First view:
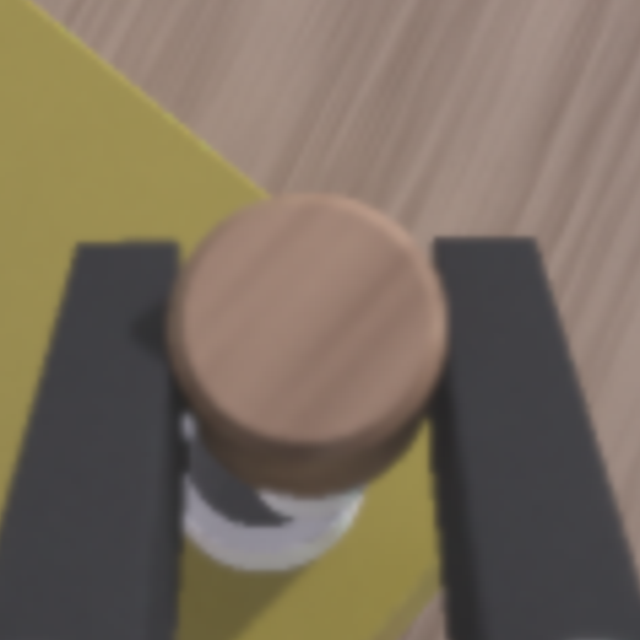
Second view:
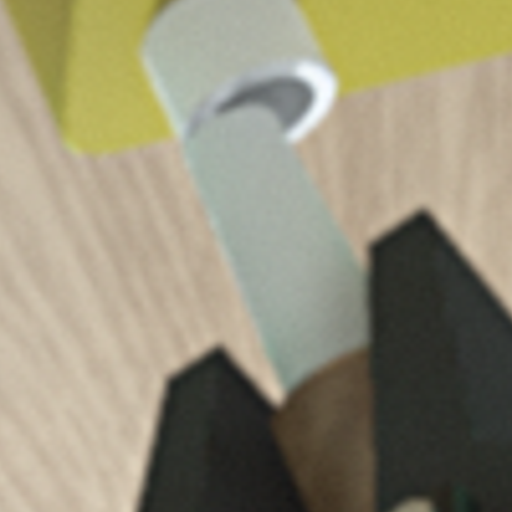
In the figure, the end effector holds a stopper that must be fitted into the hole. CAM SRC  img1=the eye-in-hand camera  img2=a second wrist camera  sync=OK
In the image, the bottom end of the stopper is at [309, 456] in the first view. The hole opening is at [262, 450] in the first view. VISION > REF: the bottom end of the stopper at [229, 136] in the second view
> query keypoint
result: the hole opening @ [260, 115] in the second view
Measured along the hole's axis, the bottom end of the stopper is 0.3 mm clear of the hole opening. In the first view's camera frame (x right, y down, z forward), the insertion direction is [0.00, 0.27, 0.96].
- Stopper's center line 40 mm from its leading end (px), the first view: [307, 345]
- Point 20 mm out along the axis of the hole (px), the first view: [256, 406]
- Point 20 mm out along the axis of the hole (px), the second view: [339, 274]
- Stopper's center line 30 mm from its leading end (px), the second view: [351, 382]
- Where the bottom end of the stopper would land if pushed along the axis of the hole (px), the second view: [228, 134]
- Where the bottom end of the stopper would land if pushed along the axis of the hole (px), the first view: [309, 457]

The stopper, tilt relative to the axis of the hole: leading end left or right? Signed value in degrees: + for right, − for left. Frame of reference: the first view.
0

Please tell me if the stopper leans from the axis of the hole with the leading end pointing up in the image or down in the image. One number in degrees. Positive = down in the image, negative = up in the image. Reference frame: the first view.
1
